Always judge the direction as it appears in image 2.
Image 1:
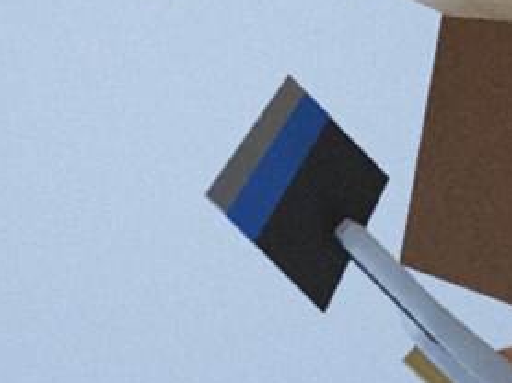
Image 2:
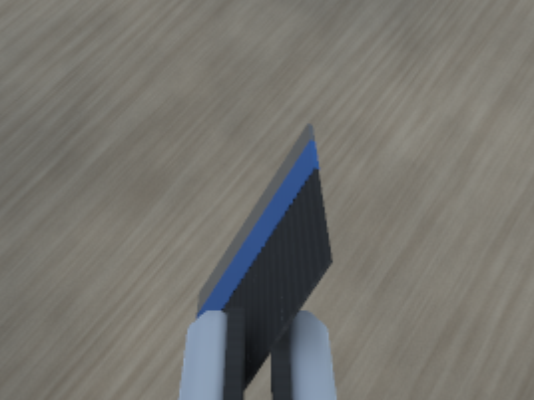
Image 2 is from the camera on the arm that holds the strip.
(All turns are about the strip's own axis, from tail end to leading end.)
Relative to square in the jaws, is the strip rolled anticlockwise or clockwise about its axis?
clockwise

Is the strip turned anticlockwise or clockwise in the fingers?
clockwise
